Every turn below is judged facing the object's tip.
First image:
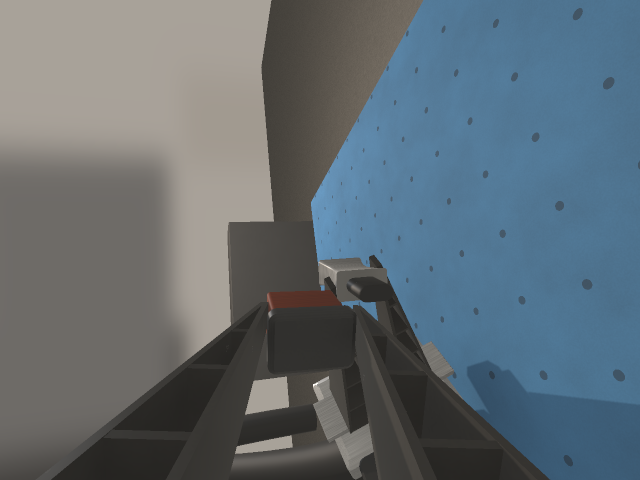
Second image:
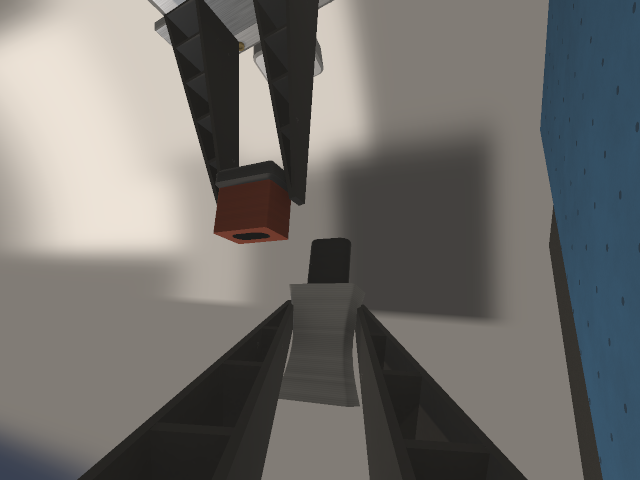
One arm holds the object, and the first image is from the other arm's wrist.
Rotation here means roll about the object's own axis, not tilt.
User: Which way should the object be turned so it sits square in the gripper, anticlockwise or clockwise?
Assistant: anticlockwise
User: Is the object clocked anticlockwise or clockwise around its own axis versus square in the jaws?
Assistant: clockwise
